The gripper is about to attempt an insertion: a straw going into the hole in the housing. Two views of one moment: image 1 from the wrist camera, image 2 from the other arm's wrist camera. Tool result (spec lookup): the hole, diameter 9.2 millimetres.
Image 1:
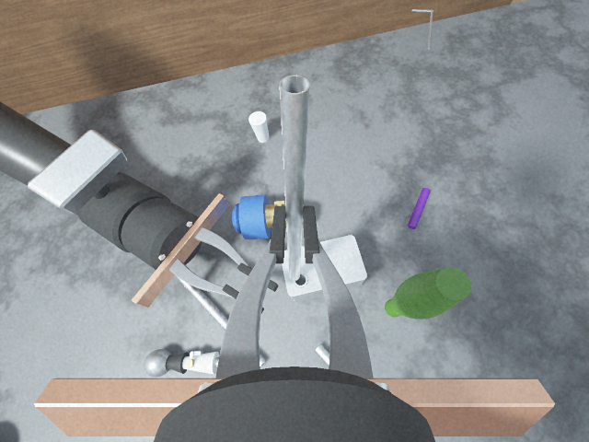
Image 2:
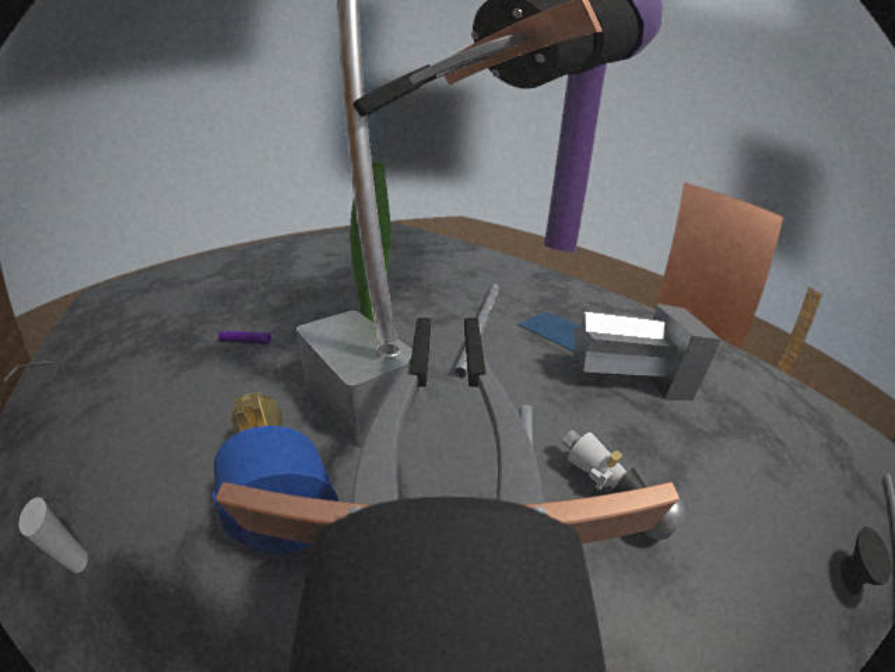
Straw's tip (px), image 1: (294, 275)
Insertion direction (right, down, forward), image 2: [-0.07, 0.88, 0.48]
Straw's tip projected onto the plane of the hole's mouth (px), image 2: (387, 354)
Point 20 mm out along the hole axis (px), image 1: (298, 275)
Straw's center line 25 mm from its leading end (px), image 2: (378, 287)
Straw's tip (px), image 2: (387, 339)

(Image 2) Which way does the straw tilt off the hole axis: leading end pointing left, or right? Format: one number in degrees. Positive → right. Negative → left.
8
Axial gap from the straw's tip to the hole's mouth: 7.8 mm
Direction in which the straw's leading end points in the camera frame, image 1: [0.00, 0.49, 0.87]
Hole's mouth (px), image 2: (388, 348)
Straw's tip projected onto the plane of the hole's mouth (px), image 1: (295, 277)

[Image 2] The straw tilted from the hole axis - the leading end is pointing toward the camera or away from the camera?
Toward
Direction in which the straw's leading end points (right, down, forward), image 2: [0.08, 0.89, 0.46]

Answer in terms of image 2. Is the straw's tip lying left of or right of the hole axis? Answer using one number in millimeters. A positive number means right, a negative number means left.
-0.6

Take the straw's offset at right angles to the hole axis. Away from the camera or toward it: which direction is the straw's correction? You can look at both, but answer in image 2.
Away from the camera.

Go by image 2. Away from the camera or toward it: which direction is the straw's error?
Toward the camera.
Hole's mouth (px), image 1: (300, 280)
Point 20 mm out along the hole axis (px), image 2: (388, 310)
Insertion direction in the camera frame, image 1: [0.10, 0.38, 0.92]
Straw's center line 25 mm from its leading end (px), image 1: (294, 264)

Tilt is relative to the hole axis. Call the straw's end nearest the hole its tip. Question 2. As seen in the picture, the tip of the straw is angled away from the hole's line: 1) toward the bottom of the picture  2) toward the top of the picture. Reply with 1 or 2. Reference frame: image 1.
1

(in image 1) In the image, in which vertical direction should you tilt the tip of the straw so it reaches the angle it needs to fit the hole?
Up
